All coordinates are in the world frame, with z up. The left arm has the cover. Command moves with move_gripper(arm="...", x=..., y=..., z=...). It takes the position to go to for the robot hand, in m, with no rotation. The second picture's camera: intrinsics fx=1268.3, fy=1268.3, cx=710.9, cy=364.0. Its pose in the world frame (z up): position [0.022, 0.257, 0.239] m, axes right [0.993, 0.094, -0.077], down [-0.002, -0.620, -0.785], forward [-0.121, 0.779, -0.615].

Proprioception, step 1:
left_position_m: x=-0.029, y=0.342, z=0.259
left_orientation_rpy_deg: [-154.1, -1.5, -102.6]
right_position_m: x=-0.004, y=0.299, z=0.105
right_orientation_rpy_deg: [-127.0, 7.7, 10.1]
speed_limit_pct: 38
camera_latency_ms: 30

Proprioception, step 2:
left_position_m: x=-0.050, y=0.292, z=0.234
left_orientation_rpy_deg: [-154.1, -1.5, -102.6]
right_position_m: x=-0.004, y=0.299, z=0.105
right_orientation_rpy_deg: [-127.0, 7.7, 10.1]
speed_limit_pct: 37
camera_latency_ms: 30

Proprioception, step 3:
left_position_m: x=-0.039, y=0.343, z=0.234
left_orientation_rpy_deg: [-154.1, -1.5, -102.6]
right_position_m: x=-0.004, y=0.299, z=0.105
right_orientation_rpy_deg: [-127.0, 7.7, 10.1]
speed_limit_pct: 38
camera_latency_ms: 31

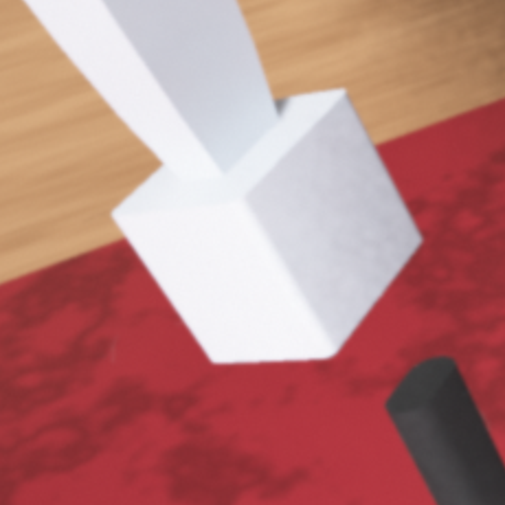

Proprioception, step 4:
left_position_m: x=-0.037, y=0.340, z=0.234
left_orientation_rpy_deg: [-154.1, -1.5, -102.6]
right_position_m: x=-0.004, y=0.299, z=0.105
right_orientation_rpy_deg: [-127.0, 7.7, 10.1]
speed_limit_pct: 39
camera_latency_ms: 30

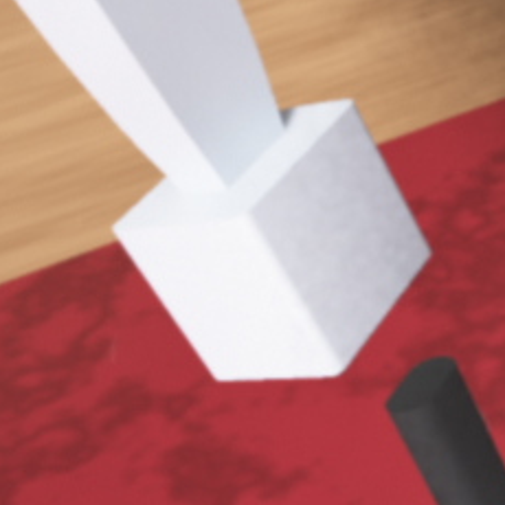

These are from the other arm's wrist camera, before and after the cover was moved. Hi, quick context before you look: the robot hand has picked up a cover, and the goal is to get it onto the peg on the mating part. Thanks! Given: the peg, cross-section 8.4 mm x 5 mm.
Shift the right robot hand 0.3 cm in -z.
move_gripper(arm="right", x=-0.004, y=0.299, z=0.102)
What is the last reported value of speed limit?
39%
